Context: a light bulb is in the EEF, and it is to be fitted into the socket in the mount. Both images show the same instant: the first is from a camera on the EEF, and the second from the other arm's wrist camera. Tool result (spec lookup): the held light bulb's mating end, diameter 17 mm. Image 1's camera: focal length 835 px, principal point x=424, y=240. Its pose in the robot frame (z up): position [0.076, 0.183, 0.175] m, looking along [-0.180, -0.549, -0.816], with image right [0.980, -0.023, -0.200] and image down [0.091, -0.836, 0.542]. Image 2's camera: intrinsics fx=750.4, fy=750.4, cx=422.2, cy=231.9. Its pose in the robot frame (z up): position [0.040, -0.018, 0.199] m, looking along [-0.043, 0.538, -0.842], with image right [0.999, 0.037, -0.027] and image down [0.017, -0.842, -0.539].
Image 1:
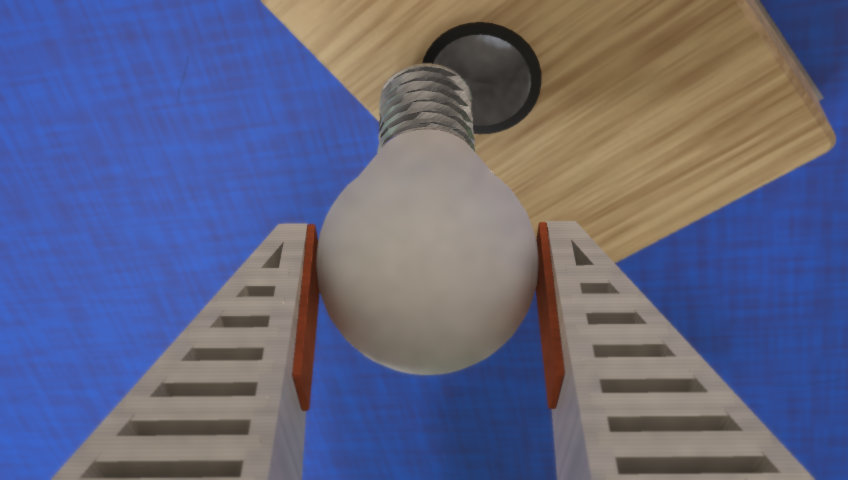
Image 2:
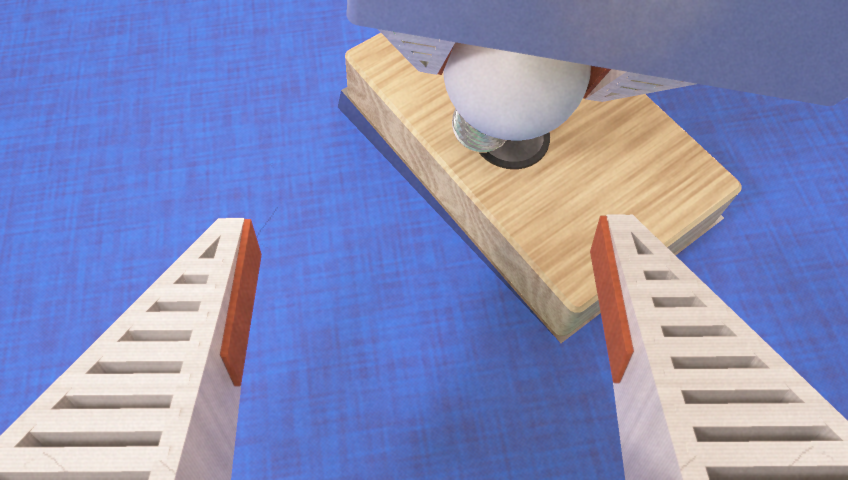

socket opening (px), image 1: x=480, y=81
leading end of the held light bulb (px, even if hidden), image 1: x=425, y=96
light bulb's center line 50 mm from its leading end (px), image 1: x=427, y=332
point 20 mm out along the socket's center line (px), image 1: x=471, y=139
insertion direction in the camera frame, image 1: [0.12, -0.62, 0.78]
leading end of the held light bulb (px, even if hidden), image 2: x=480, y=125
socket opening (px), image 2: x=511, y=134
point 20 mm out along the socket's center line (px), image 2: x=522, y=90
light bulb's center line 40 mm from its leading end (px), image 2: x=519, y=61
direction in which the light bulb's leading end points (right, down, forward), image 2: [-0.15, 0.23, 0.96]
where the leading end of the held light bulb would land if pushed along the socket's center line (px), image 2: x=478, y=135
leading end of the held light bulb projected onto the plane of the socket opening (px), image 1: x=428, y=84
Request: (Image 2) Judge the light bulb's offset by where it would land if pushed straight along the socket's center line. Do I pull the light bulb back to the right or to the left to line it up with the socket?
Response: right
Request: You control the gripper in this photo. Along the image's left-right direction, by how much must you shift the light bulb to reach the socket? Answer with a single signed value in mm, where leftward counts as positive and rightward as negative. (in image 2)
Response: -9.2 mm
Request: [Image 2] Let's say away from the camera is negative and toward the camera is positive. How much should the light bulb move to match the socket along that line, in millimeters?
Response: -2.6 mm
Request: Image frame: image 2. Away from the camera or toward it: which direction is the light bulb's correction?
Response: Away from the camera.
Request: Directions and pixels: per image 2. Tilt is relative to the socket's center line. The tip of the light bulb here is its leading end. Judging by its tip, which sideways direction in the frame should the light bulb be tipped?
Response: Right
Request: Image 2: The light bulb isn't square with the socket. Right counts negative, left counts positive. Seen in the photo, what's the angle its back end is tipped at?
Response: -9°
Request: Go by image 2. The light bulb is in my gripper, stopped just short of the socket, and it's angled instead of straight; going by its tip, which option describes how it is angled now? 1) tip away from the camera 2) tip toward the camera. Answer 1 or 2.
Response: 1
